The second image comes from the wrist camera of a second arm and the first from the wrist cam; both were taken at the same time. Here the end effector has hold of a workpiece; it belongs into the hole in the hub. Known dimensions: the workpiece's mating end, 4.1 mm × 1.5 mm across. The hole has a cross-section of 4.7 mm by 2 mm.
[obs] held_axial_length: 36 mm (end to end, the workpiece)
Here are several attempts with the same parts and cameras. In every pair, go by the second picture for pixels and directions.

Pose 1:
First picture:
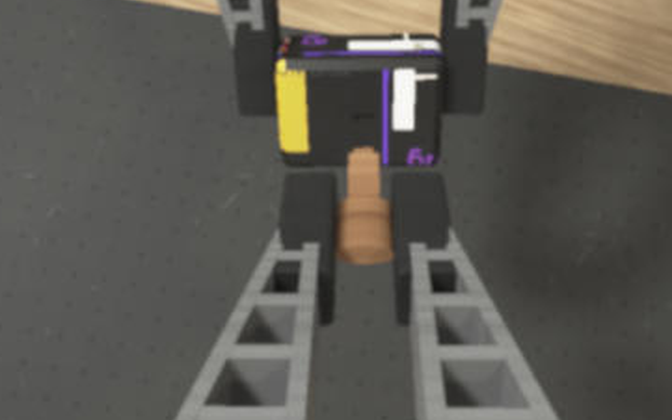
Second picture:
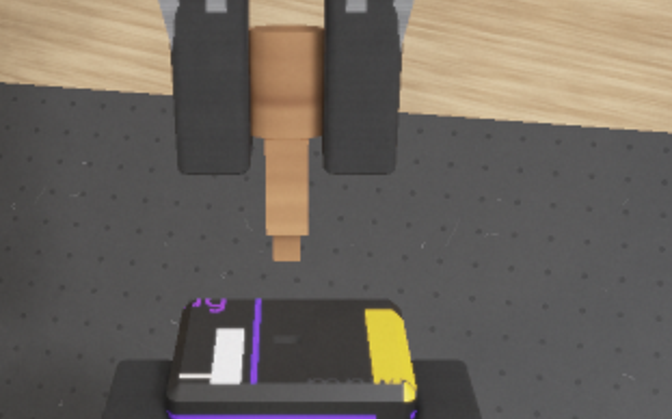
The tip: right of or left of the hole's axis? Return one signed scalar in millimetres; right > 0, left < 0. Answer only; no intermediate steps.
0
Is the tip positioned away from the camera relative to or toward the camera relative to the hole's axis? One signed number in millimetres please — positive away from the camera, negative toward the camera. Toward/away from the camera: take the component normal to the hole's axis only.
0
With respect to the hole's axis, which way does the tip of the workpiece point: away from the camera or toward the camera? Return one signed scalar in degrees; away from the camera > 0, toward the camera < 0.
0.0
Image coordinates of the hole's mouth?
(287, 339)

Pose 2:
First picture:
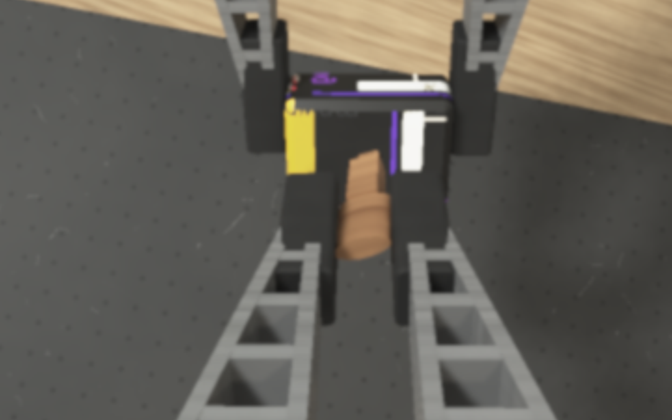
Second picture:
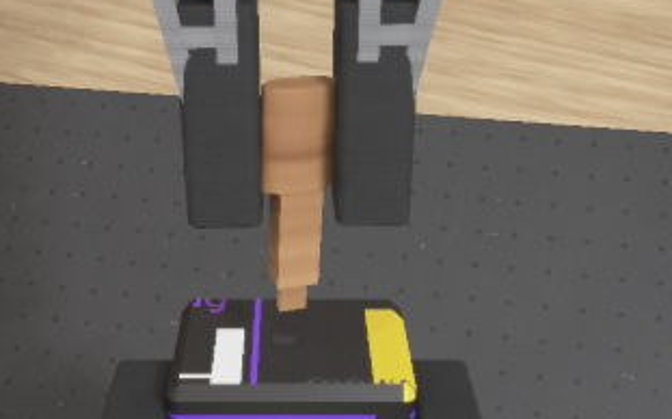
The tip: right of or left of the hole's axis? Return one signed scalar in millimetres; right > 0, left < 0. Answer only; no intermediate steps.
1
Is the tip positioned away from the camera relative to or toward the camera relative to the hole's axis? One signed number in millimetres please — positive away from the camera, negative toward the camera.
-7
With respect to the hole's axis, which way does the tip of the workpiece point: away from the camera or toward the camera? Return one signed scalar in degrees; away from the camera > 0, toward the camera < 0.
3.1
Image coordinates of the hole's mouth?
(287, 339)

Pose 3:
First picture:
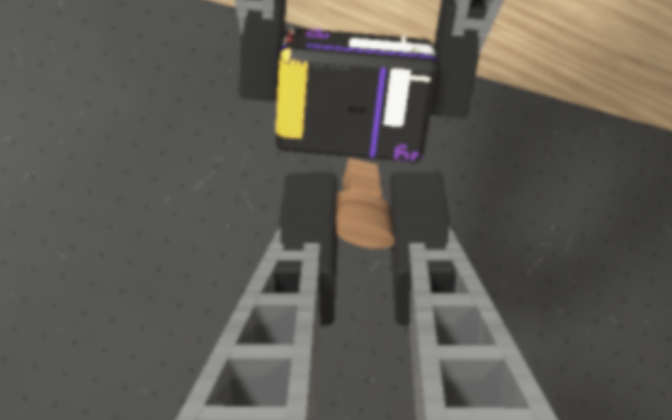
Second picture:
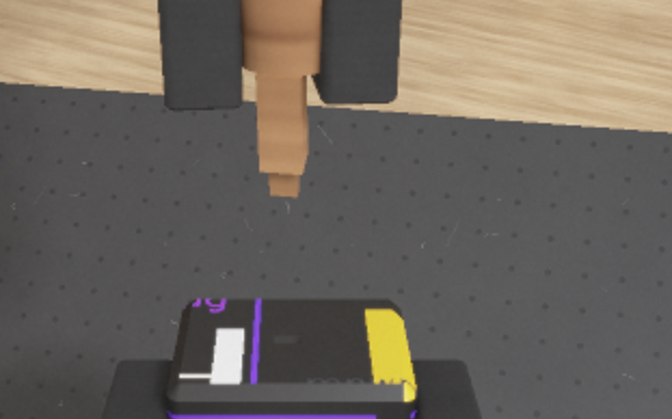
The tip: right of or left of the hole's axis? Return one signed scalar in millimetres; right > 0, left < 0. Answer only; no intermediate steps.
0
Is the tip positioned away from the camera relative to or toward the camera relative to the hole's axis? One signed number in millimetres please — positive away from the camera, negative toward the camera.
-1
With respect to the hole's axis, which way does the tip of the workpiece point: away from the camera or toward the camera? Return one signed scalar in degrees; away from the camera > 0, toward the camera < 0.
11.2
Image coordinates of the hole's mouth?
(287, 339)

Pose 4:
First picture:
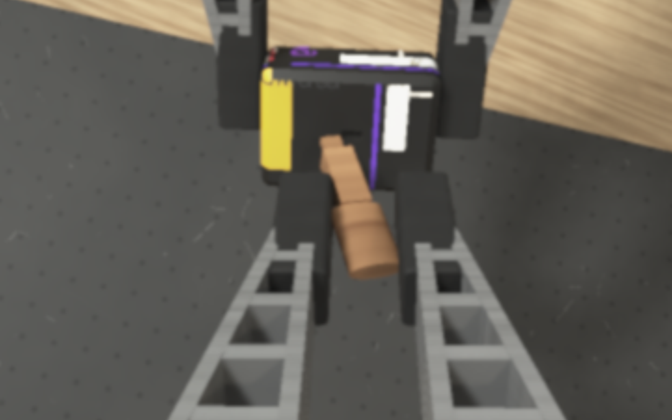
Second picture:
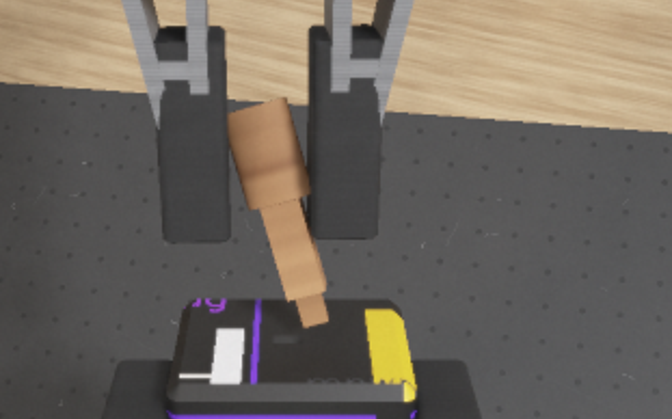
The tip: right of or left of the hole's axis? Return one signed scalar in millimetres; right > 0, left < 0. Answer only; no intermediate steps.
5
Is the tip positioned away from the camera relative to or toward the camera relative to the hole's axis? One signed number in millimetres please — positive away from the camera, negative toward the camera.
-1
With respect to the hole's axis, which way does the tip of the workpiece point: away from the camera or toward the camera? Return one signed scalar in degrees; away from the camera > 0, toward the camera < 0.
-16.8
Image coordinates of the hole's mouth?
(287, 339)
